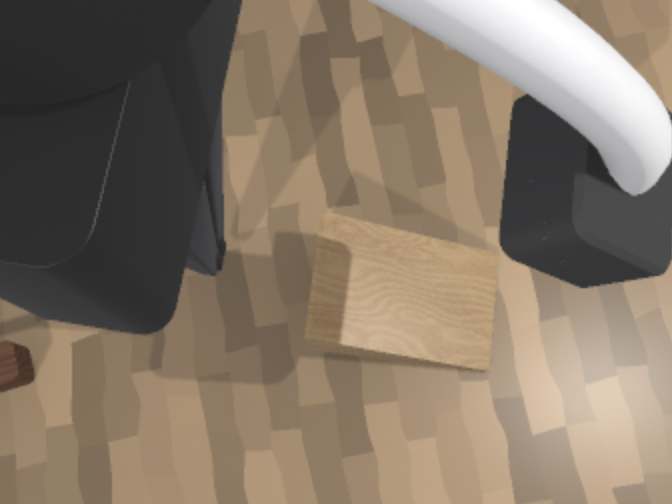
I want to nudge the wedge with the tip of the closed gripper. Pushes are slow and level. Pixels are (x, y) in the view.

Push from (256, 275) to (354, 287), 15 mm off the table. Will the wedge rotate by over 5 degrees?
No
